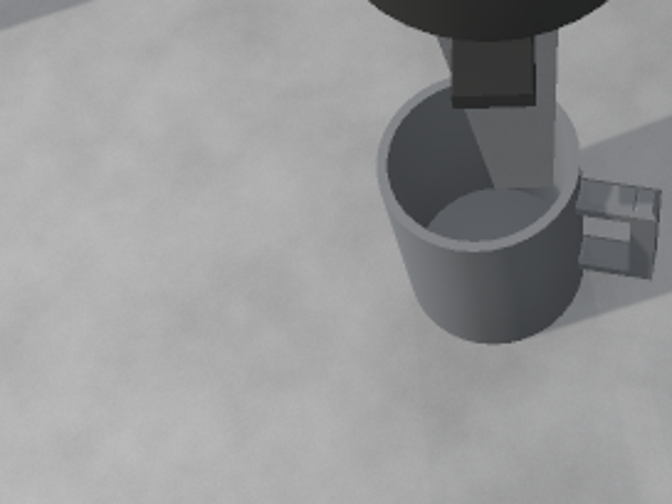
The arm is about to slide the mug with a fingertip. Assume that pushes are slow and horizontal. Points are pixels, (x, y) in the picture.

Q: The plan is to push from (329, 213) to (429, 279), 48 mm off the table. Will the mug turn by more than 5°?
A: Yes

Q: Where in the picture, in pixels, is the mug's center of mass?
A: (507, 223)

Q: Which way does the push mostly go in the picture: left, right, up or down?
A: right
